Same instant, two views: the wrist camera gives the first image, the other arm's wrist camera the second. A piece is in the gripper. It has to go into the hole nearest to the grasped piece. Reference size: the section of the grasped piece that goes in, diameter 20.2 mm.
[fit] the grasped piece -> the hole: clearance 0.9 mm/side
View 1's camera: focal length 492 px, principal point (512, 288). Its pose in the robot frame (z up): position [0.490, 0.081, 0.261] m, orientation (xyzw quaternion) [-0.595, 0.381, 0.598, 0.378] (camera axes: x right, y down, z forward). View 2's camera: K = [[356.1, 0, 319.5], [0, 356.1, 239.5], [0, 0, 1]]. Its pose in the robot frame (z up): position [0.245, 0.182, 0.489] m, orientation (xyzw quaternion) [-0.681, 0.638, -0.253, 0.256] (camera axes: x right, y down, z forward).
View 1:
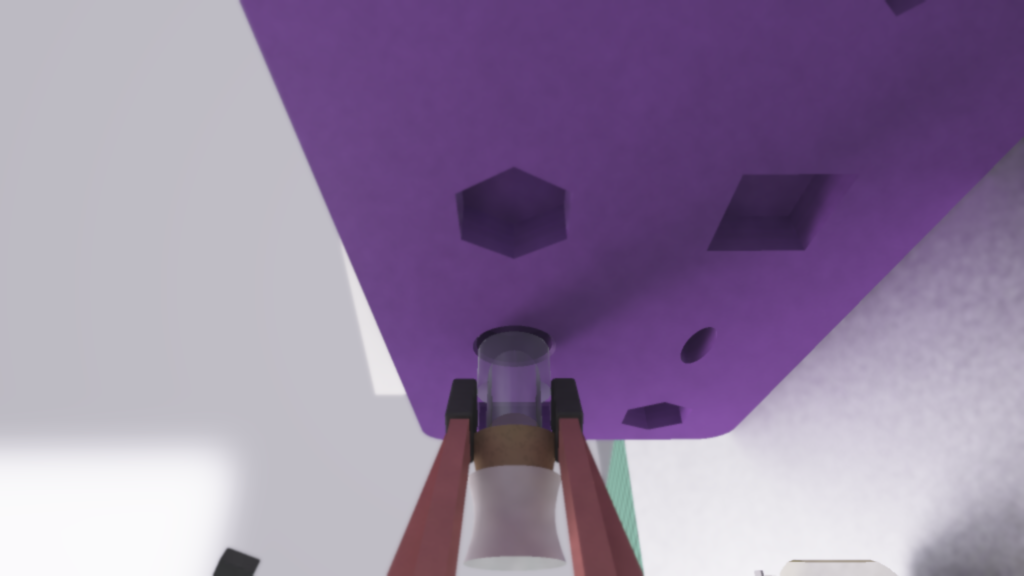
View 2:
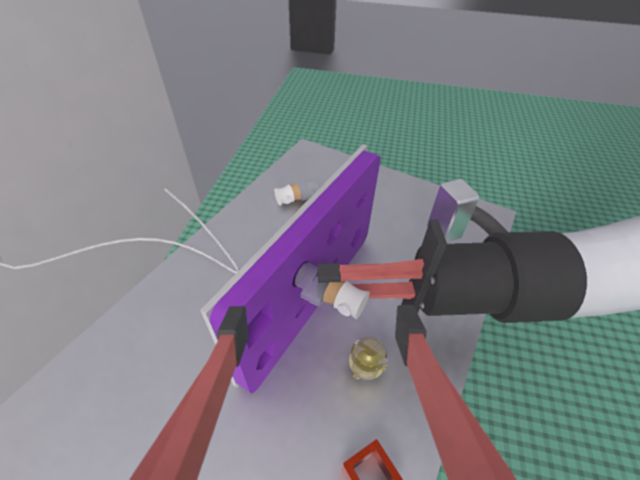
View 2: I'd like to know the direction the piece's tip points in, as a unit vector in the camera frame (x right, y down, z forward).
[-0.85, -0.40, 0.34]

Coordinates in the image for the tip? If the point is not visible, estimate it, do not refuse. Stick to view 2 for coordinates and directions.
(302, 273)

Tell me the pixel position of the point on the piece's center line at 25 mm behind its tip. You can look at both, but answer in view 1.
(514, 434)

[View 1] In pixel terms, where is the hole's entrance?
(514, 347)

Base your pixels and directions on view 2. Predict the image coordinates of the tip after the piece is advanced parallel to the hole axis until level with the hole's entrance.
(301, 273)

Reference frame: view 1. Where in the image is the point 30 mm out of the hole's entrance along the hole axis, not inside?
(515, 451)

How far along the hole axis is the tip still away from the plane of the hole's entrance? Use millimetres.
0.9 mm

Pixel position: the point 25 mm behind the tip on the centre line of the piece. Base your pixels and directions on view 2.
(329, 287)

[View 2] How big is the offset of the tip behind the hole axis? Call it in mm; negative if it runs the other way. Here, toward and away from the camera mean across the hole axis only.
0.2

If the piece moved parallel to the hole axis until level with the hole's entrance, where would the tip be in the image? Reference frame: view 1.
(513, 346)

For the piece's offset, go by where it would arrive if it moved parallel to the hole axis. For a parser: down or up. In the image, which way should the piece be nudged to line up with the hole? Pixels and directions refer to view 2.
down

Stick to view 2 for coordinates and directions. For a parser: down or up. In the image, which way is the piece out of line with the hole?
up

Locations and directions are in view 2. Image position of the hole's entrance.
(300, 274)

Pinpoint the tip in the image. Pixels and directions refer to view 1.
(513, 348)

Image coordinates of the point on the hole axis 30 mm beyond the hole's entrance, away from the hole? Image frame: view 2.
(333, 291)
